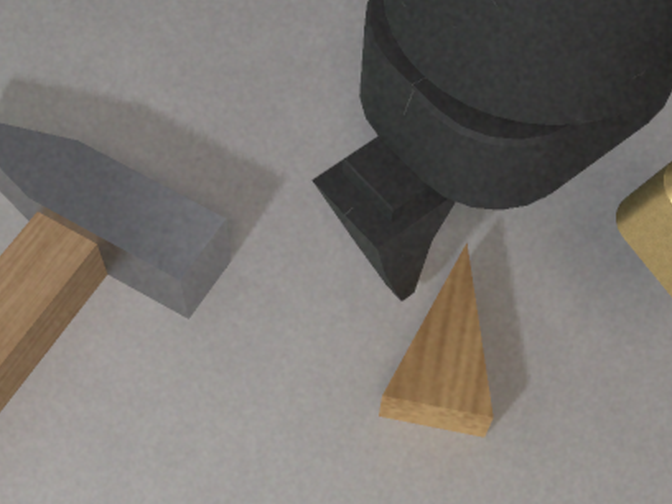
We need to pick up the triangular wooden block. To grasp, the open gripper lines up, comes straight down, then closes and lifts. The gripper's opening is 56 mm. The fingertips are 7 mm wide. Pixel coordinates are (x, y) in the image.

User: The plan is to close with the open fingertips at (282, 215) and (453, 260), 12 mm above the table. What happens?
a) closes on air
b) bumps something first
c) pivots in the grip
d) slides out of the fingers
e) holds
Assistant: b
